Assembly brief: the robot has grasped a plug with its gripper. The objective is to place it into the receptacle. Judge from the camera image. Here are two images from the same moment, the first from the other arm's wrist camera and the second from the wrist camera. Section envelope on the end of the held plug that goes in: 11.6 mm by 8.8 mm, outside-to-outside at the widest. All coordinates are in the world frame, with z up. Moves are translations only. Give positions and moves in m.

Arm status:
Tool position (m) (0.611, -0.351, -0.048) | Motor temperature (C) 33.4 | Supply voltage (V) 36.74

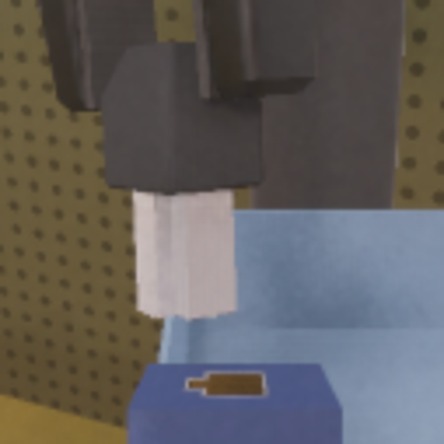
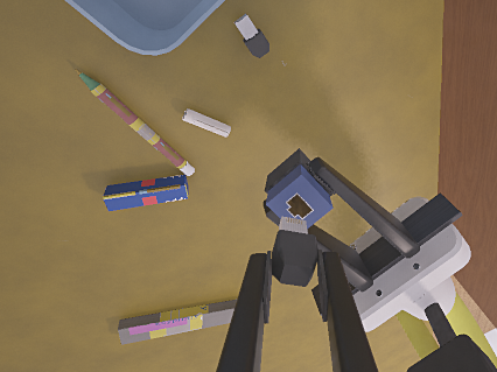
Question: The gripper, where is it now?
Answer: (0.611, -0.351, -0.048)
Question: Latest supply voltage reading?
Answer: 36.74 V
